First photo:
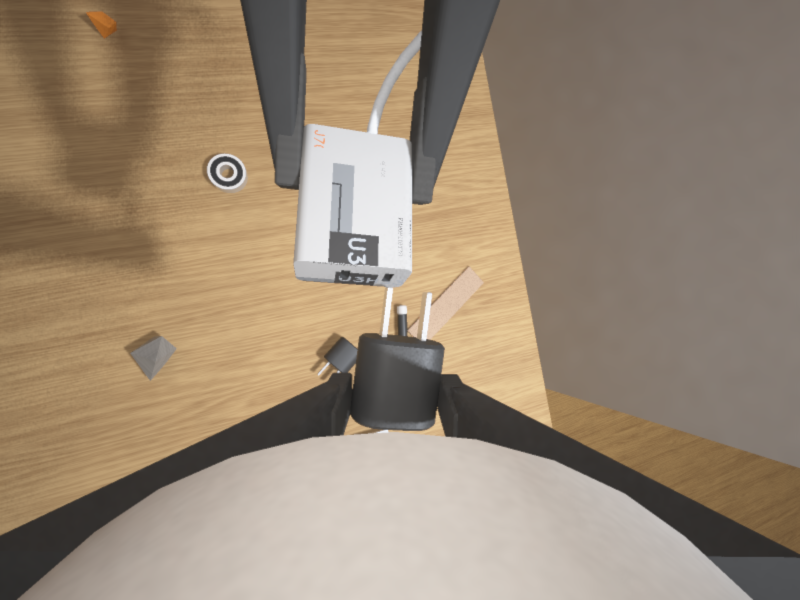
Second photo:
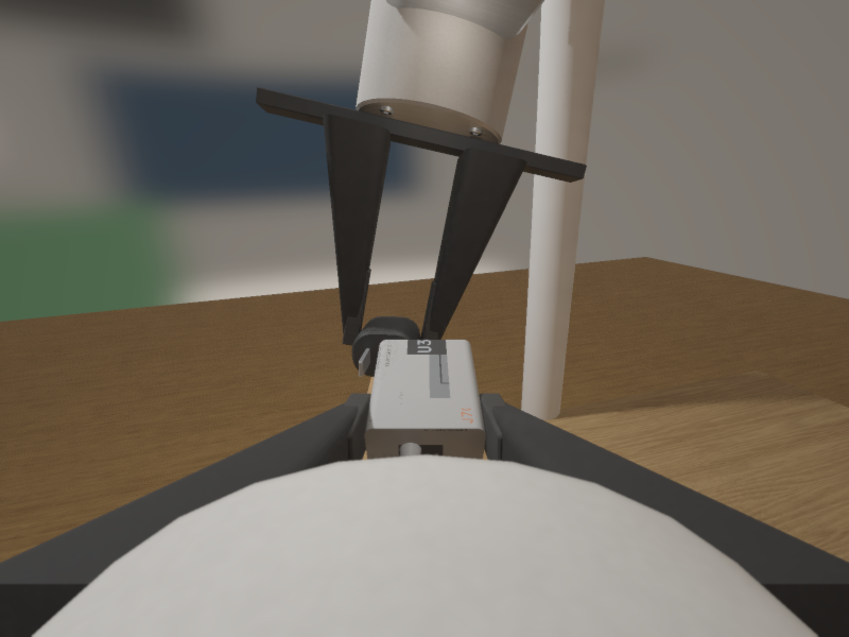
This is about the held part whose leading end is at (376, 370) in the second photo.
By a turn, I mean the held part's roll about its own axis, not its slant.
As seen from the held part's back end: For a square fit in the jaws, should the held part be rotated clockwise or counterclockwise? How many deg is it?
counterclockwise, 11°
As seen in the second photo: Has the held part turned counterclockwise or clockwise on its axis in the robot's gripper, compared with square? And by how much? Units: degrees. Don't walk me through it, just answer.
counterclockwise, 11°
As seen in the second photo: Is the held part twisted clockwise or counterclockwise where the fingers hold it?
counterclockwise
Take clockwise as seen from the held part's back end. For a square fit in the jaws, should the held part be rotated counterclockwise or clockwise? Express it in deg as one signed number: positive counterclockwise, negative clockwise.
11
